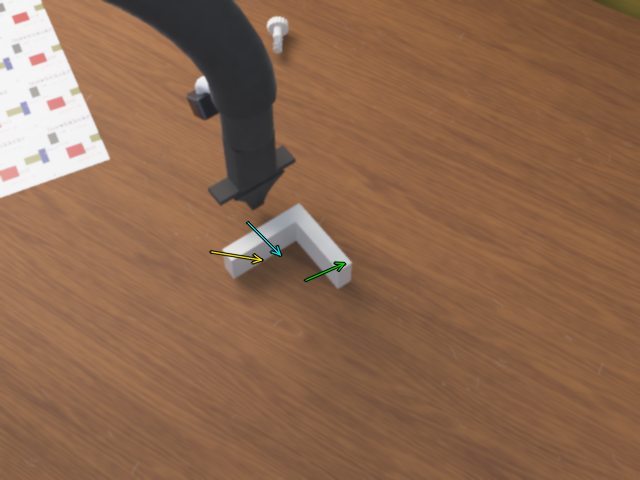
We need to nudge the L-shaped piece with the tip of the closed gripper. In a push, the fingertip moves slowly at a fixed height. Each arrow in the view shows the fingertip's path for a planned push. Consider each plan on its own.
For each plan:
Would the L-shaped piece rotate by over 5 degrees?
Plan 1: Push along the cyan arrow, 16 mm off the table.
Yes.
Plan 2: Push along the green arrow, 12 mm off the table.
Yes.
